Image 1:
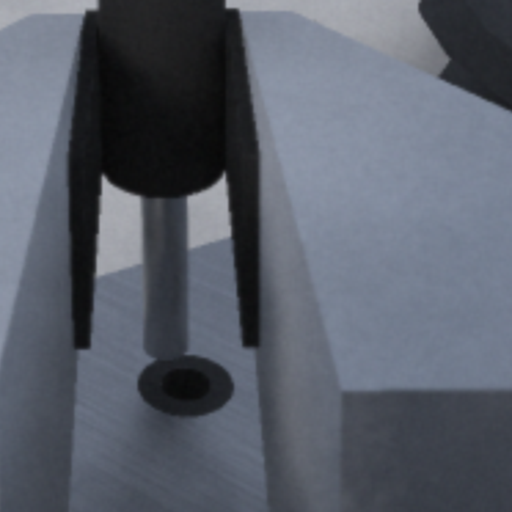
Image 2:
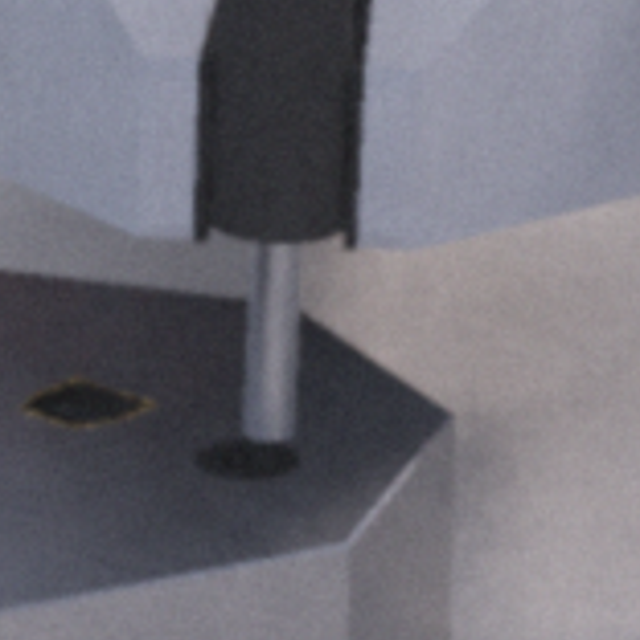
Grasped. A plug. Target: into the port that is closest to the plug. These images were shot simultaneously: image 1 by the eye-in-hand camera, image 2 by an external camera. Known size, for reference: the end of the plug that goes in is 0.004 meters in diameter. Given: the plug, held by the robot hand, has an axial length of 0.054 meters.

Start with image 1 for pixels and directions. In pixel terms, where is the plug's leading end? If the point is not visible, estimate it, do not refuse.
(166, 351)

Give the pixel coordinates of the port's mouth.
(185, 384)

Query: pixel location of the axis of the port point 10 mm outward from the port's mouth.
(188, 281)

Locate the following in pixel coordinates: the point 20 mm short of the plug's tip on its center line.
(163, 143)

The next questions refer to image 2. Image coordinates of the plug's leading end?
(268, 439)

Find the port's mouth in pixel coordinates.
(247, 460)

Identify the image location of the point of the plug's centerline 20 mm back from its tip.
(277, 199)

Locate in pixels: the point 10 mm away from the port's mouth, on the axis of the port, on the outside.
(248, 343)

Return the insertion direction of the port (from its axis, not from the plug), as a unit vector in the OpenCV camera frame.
[-0.01, 0.93, 0.38]

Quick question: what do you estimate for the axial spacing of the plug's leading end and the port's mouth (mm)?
2.4

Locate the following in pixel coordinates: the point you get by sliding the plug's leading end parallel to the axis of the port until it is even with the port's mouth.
(268, 466)

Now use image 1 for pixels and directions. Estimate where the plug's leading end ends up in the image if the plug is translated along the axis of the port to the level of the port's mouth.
(165, 375)

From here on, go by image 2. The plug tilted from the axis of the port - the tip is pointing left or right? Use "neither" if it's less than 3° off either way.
neither

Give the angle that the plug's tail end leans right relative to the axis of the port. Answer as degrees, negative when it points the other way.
2

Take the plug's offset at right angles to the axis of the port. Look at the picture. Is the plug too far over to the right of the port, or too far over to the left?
right

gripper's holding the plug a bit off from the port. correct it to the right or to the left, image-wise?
to the left

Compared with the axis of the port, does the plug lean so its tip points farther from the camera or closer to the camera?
closer

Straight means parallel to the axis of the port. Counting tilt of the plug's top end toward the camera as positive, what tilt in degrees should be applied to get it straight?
2°

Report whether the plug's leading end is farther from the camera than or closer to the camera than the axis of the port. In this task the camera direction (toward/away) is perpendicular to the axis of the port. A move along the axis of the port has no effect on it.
closer

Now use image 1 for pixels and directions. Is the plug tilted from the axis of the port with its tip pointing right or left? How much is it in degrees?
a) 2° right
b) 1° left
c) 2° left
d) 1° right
a
